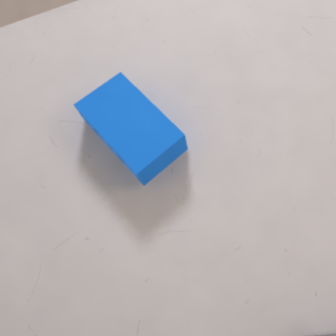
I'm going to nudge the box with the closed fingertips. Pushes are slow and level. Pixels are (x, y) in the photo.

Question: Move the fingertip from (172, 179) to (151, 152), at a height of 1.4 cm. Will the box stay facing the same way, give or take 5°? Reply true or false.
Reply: true
